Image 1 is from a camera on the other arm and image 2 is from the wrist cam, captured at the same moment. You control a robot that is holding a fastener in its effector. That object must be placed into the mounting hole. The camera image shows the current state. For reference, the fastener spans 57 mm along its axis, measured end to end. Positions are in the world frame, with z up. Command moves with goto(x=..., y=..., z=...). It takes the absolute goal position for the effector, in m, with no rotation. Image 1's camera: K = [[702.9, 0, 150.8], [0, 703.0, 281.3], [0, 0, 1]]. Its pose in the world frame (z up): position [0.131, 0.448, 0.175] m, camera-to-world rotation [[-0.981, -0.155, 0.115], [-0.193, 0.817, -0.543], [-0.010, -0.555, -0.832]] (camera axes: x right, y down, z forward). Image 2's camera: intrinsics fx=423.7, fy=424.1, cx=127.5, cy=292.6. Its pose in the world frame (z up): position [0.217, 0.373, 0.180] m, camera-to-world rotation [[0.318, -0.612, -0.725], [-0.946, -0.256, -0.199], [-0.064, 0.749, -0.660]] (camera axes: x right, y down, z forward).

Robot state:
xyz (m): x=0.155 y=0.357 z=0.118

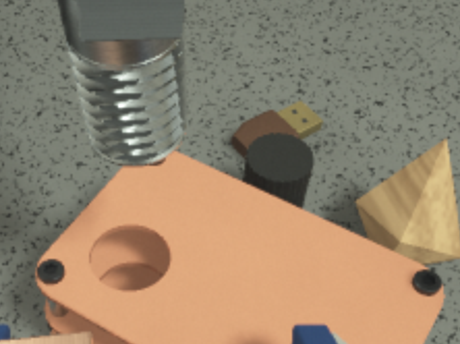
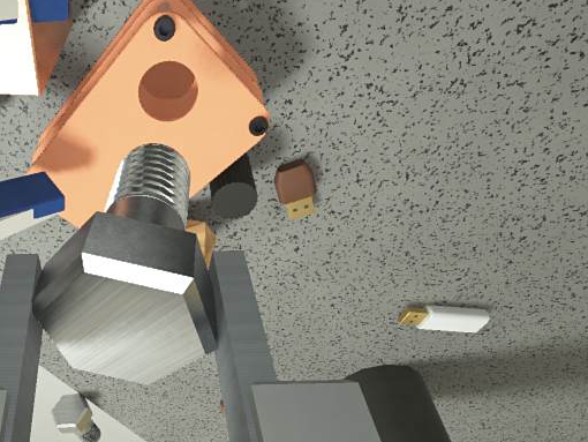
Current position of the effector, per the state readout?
x=0.155 y=0.357 z=0.118
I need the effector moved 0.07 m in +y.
goto(x=0.155, y=0.427, z=0.118)
